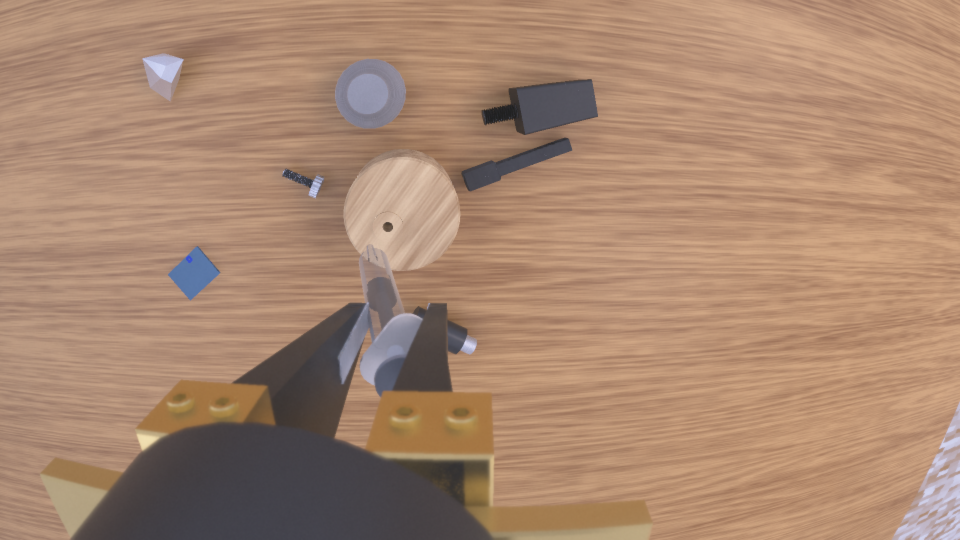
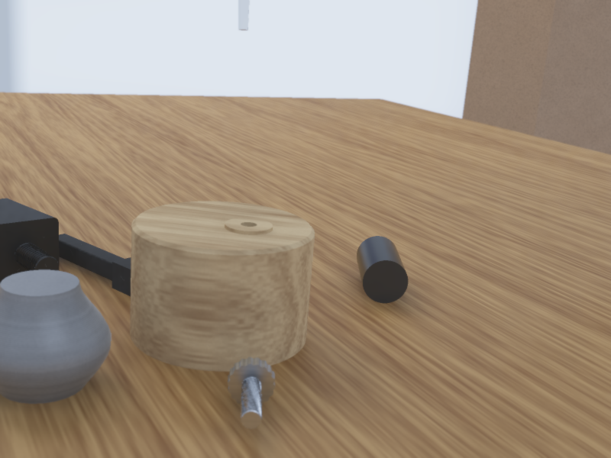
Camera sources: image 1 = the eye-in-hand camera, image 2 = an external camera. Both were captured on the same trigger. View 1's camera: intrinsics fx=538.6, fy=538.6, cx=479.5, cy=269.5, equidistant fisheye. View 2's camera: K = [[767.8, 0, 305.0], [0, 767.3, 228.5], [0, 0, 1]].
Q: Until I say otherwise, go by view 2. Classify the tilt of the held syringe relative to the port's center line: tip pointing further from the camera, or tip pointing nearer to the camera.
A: nearer
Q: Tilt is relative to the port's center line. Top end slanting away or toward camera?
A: away
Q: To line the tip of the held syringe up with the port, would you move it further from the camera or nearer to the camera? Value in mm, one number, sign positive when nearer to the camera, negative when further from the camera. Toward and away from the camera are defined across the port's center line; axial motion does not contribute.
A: -7.8
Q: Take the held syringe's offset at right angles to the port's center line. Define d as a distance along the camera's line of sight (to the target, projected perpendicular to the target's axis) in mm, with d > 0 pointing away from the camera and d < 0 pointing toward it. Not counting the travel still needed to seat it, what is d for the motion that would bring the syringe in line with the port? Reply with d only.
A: 7.8
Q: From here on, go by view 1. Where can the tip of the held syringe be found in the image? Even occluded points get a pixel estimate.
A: (370, 247)
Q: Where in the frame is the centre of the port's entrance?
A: (387, 227)
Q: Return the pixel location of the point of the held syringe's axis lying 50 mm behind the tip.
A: (380, 292)
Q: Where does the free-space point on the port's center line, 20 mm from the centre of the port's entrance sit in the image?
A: (386, 236)
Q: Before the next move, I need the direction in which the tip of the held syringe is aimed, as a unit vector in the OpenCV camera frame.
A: [-0.26, -0.34, 0.90]
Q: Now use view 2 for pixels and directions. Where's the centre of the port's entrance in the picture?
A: (248, 224)
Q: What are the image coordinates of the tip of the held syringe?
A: (243, 29)
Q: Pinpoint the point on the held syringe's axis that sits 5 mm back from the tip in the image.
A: (243, 13)
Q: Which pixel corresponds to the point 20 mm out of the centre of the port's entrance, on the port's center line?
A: (252, 168)
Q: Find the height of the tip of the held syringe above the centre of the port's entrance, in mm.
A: 66.1 mm
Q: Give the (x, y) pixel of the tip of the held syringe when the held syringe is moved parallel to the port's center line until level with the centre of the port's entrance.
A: (232, 229)
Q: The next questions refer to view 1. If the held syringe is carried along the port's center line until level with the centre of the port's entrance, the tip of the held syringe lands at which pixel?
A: (378, 212)
